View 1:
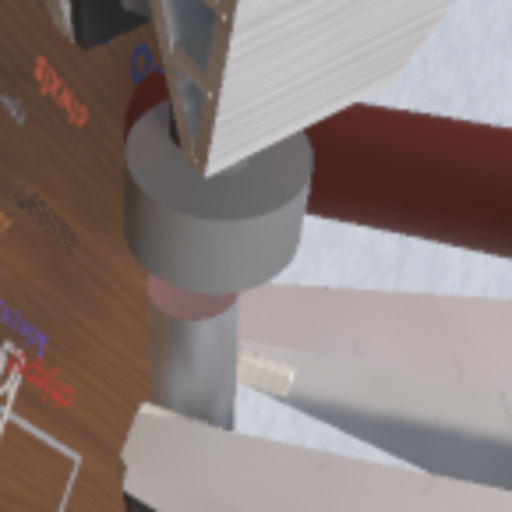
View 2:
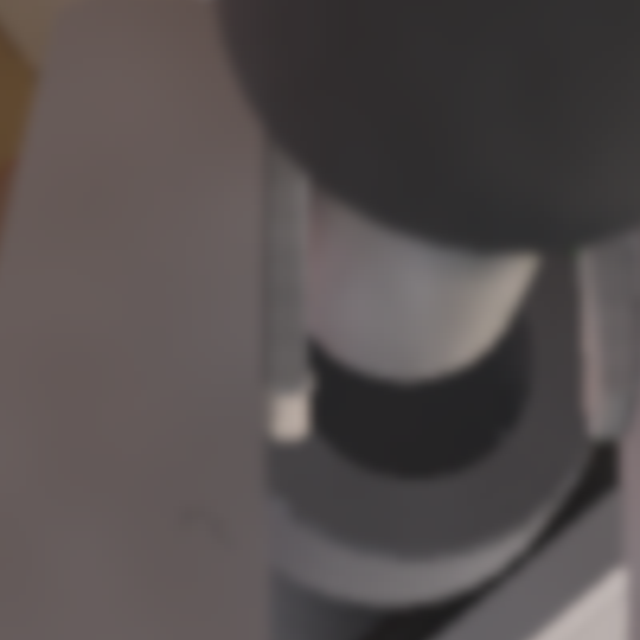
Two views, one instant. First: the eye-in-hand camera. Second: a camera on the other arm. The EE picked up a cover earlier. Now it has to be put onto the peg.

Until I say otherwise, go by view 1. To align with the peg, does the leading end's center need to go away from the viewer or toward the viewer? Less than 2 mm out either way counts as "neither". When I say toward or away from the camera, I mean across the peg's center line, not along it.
neither
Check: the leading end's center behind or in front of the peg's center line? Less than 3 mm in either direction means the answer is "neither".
neither
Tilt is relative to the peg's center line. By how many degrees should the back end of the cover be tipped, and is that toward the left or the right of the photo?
3°, toward the left.
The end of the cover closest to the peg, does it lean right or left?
It leans left.
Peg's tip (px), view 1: (194, 284)
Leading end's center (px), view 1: (211, 231)
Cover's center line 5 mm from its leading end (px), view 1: (216, 187)
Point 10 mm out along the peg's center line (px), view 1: (194, 204)
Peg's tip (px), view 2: (403, 258)
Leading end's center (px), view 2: (410, 355)
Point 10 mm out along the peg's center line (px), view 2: (382, 318)
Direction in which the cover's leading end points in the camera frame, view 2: [0.09, -0.43, -0.90]
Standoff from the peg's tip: 0.8 cm
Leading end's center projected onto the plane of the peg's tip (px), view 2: (429, 308)
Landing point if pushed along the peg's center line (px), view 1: (210, 295)
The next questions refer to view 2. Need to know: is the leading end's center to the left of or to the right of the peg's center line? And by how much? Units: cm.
Right, 0.1 cm
